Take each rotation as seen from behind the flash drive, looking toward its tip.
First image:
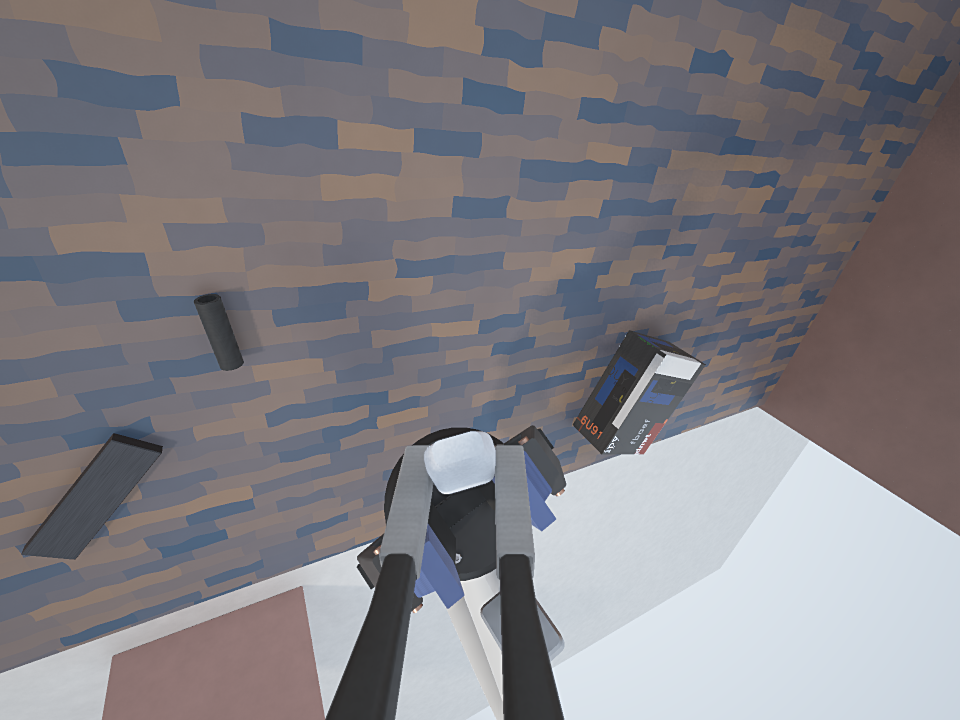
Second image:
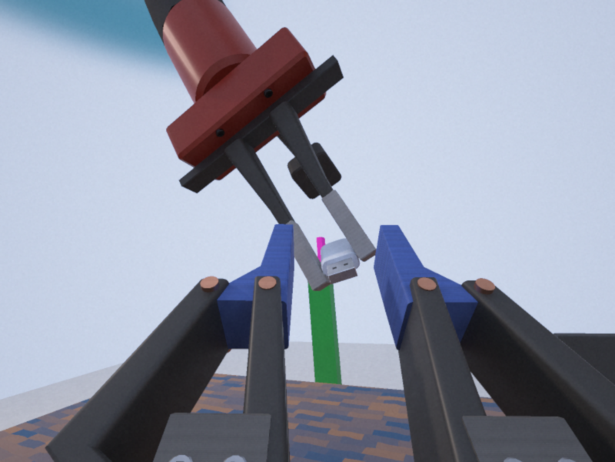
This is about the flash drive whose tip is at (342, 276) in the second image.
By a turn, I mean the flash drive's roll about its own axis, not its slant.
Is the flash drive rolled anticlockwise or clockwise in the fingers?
anticlockwise
